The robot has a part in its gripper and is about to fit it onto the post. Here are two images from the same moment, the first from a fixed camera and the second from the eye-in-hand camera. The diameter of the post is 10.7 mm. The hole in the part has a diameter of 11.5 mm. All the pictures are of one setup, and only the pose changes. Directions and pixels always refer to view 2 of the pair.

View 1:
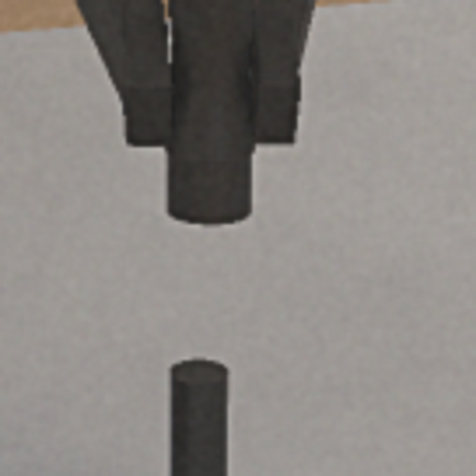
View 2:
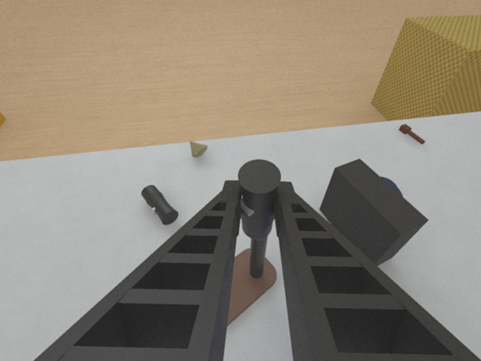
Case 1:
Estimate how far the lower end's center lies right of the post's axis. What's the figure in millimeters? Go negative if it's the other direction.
-1.8

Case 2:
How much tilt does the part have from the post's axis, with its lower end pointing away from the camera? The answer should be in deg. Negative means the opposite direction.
5

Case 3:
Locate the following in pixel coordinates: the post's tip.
(259, 233)

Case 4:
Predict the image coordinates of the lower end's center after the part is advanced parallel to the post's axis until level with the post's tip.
(255, 249)

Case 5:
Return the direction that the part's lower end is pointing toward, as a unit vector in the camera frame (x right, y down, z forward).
[-0.01, 0.60, 0.80]

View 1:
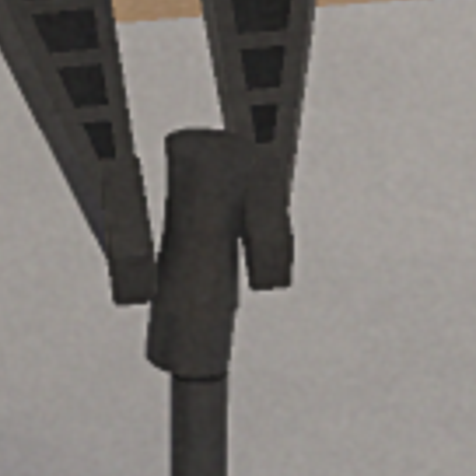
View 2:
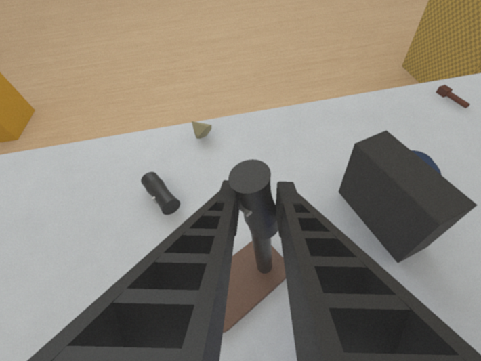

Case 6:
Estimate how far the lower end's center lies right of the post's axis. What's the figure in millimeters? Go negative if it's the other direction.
2.2

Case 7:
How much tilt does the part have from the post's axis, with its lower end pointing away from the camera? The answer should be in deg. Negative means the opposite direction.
-1

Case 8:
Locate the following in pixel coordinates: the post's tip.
(260, 227)

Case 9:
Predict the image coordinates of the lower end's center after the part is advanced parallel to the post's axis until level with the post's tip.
(264, 227)

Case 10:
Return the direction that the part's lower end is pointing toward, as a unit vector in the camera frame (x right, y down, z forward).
[0.17, 0.60, 0.78]

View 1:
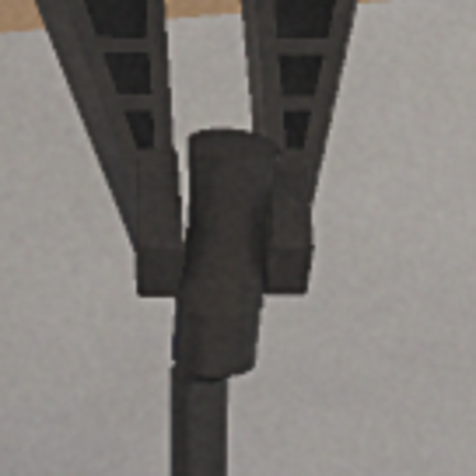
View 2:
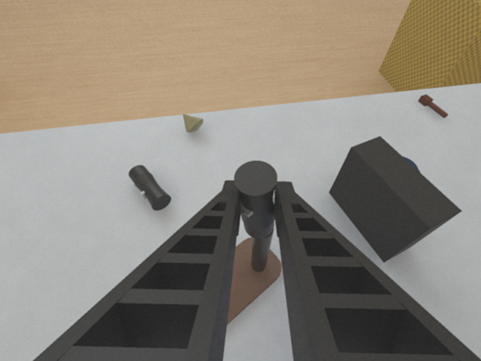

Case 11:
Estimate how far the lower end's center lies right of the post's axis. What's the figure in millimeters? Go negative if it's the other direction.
-2.5

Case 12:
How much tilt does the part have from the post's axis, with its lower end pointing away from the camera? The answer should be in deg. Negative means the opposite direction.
1

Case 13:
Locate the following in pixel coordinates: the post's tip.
(263, 228)

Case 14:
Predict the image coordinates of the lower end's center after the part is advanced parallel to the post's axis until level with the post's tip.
(258, 226)

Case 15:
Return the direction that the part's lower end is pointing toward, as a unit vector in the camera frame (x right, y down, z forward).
[0.05, 0.58, 0.81]
